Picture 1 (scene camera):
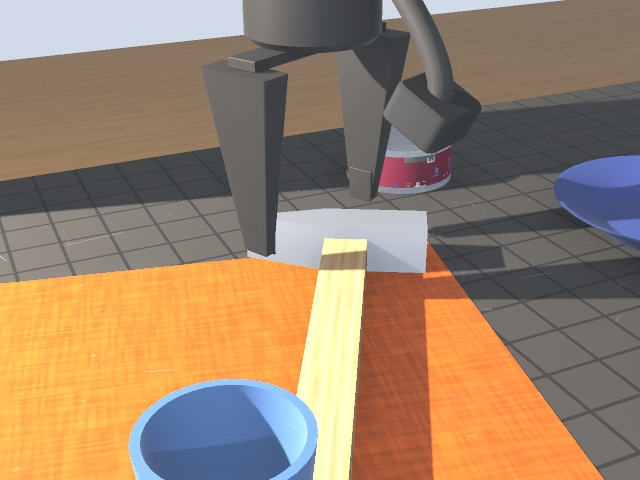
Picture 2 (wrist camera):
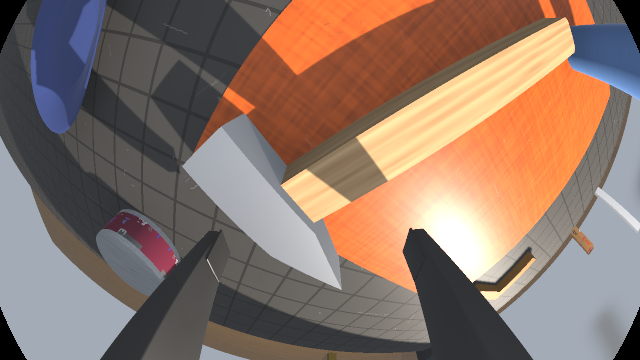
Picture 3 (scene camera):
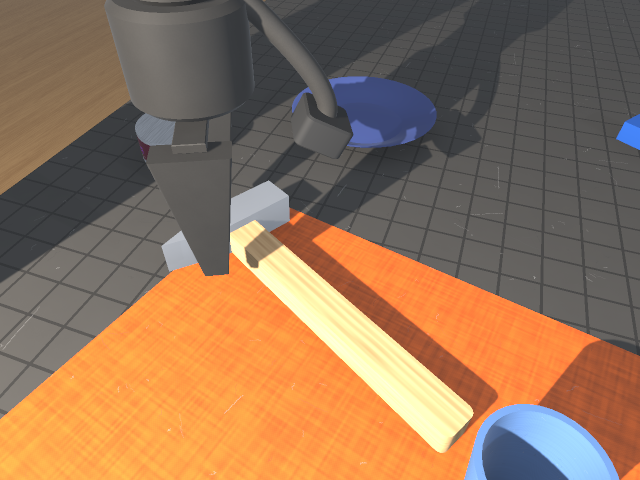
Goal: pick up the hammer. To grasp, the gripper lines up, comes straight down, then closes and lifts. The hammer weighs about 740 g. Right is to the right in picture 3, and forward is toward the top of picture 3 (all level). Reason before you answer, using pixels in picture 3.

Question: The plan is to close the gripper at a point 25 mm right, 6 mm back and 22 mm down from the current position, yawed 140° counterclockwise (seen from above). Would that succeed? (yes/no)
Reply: Open fingertips: [212, 287] and [284, 220]
Their height above the table: 9 mm
Way in: a finger hits the hammer at [278, 201].
Answer: no
